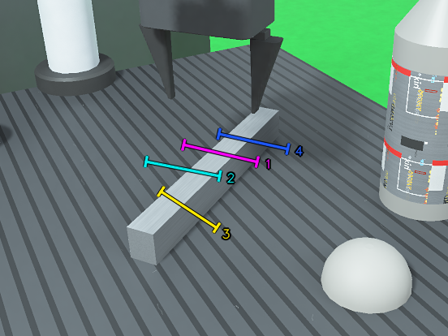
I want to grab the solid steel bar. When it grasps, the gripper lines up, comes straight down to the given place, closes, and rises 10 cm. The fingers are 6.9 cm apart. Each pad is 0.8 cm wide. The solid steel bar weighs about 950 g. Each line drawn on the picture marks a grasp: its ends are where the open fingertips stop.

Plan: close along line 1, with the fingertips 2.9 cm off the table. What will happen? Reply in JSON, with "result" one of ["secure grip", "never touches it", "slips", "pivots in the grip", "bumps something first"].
{"result": "never touches it"}
